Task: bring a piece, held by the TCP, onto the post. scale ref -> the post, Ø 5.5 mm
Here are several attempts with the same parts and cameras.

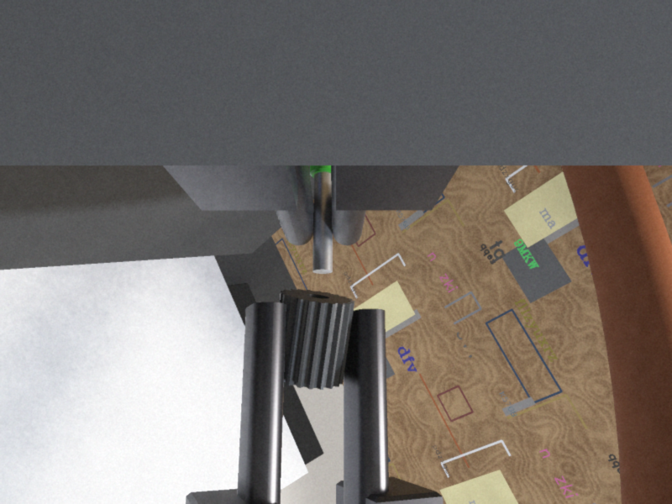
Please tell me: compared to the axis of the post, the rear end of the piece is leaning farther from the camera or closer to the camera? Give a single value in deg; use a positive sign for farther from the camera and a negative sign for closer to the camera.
19
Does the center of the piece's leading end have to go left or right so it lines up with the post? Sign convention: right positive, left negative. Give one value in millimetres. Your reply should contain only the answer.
1
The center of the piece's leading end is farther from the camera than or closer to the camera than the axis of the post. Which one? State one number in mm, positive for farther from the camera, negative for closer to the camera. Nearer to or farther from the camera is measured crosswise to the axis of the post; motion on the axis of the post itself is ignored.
0
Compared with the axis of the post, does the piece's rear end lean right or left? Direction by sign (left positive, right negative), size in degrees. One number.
8

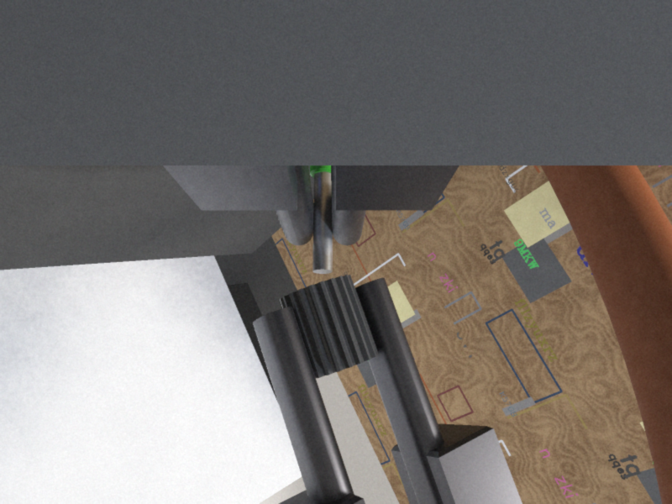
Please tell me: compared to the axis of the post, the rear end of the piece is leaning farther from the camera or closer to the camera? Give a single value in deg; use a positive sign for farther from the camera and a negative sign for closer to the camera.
5
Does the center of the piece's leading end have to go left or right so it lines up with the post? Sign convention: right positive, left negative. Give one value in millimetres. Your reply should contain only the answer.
2
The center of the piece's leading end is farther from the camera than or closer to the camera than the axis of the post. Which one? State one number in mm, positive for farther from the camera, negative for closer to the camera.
-1
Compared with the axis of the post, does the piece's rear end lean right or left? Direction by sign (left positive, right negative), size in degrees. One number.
-19

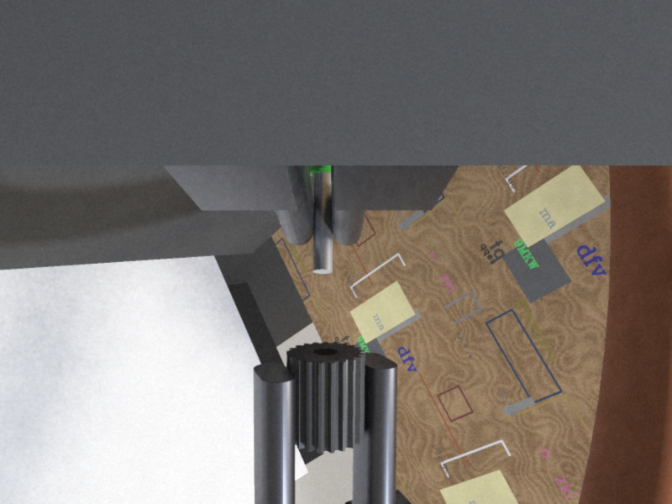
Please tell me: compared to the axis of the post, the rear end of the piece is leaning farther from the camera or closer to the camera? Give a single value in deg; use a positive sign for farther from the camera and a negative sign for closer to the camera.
20
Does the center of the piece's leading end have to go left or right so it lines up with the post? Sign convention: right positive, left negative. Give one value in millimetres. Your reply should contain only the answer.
-1
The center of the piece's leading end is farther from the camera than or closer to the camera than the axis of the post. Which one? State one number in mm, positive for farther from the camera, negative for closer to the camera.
-2
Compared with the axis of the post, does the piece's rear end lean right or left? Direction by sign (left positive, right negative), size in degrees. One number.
0
